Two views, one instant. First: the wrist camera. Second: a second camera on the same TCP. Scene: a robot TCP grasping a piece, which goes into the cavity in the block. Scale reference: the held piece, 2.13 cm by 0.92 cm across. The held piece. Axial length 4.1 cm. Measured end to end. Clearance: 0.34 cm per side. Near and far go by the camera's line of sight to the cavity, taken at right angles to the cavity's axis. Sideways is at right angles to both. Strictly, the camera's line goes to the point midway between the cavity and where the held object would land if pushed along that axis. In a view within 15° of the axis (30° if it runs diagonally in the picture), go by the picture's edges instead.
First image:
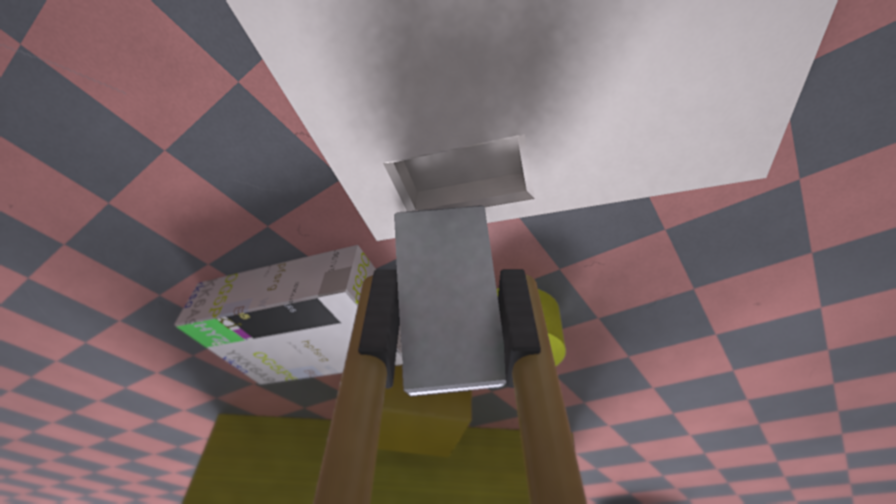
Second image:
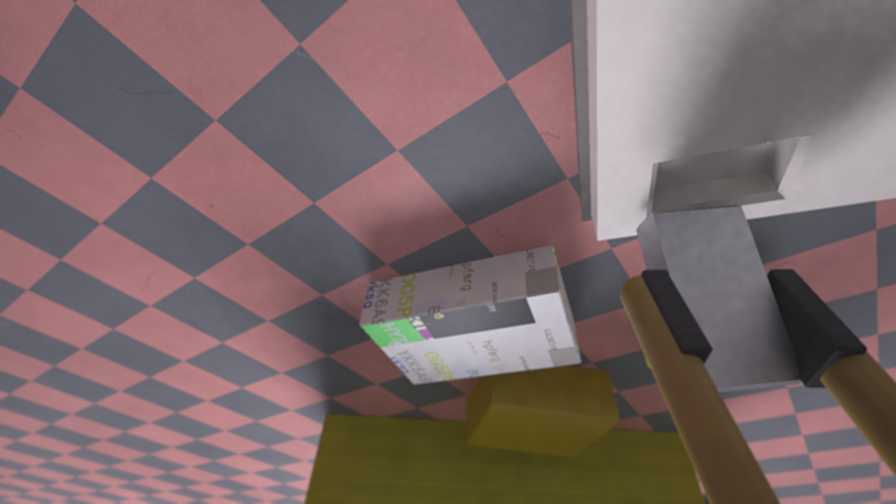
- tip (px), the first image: (439, 215)
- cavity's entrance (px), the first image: (461, 181)
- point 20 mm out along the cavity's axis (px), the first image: (461, 249)
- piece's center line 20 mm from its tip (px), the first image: (447, 294)
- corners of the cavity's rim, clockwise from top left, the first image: (392, 167), (518, 141), (527, 195), (415, 214)
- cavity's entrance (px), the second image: (722, 181)
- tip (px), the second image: (685, 215)
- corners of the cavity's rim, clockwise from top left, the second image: (660, 167), (804, 141), (780, 195), (653, 214)
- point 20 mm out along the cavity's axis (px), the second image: (758, 249)
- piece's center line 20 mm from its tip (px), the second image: (710, 294)
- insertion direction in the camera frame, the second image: [0.03, -0.79, 0.61]
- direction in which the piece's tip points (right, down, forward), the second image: [-0.09, -0.94, 0.34]
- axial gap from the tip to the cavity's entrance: 2 mm
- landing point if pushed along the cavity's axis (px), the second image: (682, 208)
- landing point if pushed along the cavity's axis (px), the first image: (439, 208)
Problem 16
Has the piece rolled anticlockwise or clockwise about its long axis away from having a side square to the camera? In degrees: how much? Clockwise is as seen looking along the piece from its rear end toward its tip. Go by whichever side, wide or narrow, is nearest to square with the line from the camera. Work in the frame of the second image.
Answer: clockwise, 33°
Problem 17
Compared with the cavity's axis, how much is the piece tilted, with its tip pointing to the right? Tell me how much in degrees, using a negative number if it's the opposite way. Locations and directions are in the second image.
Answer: 6
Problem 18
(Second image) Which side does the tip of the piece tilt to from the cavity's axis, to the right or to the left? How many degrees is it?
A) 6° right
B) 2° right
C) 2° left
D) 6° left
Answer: A
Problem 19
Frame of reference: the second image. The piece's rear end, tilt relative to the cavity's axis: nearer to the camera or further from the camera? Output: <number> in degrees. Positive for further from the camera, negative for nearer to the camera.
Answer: 18
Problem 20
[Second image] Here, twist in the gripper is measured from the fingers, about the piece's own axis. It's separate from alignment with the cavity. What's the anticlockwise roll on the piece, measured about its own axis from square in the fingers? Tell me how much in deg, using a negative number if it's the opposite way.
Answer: -1
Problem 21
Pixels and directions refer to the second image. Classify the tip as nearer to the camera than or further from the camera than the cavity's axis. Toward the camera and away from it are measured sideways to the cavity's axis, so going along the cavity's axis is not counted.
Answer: further
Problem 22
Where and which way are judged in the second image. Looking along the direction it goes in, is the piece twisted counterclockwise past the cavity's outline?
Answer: No.
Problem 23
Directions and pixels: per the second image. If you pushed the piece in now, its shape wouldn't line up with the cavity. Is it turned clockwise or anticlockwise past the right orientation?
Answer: It's turned clockwise past it.
